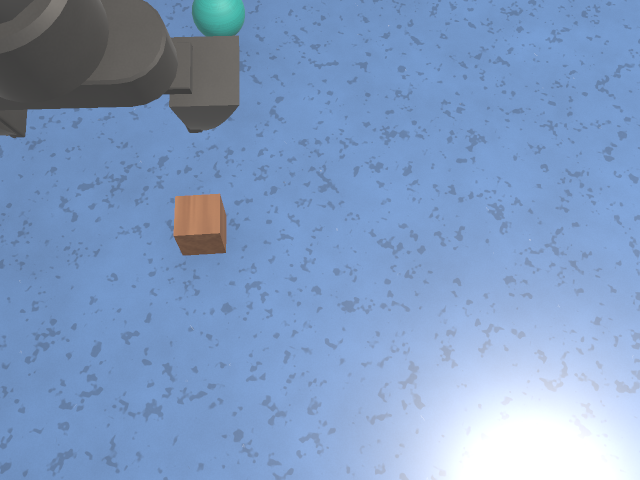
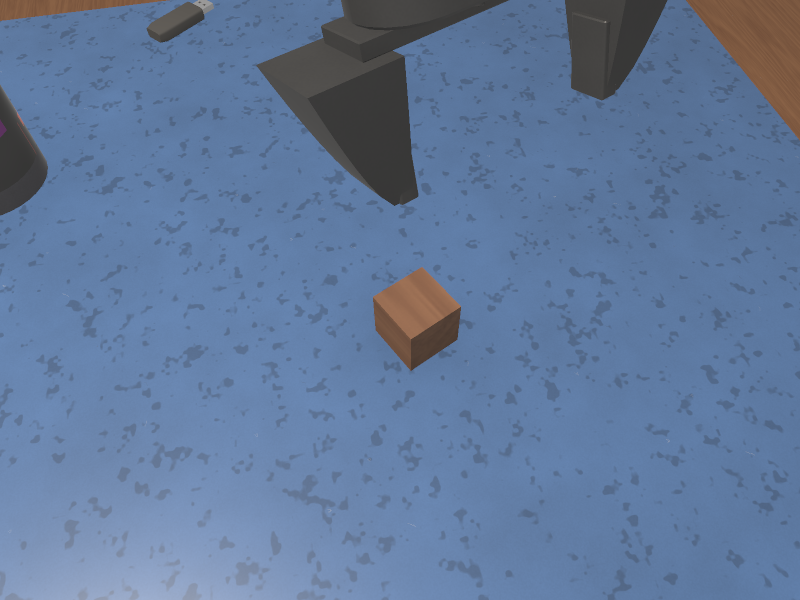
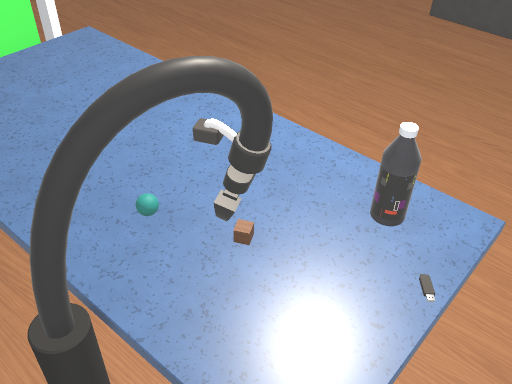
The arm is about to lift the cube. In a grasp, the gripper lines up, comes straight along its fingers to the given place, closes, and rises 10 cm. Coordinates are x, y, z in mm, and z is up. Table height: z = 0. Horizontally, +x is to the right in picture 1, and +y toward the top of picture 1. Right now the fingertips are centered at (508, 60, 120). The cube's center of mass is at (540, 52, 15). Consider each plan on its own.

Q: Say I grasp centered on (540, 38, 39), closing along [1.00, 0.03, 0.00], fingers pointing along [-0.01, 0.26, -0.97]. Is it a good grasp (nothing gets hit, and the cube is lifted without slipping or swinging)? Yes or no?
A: No

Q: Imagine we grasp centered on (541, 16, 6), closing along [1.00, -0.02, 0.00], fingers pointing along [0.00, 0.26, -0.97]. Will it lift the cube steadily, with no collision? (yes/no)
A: no

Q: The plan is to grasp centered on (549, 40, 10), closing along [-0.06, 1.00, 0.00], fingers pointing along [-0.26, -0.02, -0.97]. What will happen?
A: It's held firmly, and lifts cleanly.

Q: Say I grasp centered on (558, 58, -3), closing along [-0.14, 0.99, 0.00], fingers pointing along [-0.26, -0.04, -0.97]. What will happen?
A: A finger hits the table on the way in.
